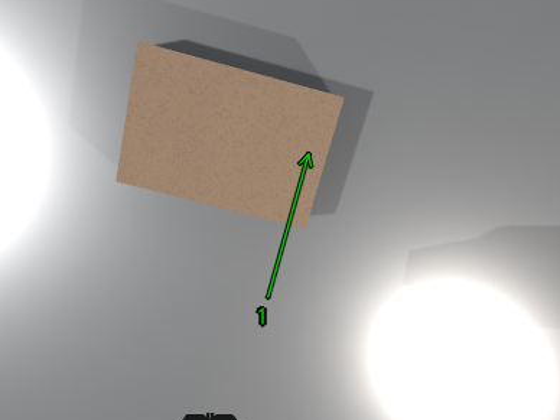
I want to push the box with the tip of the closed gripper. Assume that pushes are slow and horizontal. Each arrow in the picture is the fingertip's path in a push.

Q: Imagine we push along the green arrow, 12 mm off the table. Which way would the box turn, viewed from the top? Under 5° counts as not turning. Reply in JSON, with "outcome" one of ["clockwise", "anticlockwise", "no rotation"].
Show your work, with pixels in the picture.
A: The push goes from (267, 297) to (308, 154).
In the picture, it goes mostly up.
The center of mass is at (226, 138).
The push's line passes right of the center of mass.
Pushing up, right of the center of mass, turns it counterclockwise.
Answer: {"outcome": "anticlockwise"}
